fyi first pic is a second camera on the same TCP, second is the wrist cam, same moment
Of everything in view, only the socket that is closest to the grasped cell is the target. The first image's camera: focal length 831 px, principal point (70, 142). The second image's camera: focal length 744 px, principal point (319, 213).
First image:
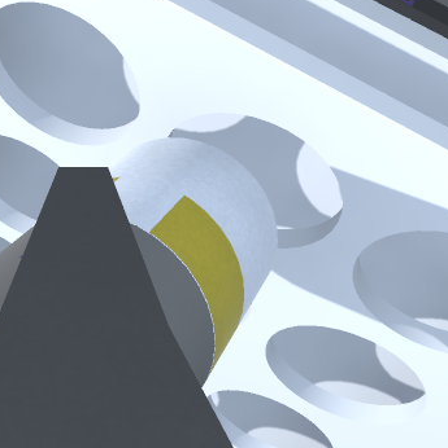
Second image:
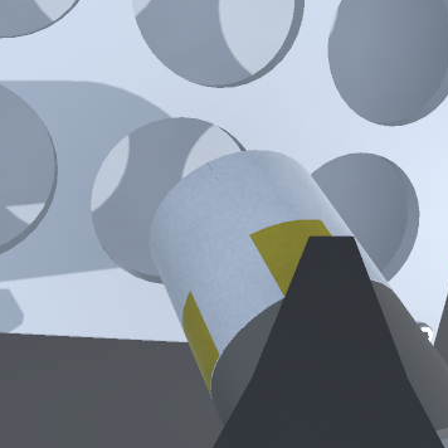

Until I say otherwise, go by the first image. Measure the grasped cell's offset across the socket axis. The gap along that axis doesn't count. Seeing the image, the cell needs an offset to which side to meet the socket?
The right
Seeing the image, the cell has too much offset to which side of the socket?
The left
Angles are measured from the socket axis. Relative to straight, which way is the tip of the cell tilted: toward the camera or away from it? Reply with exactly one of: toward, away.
away
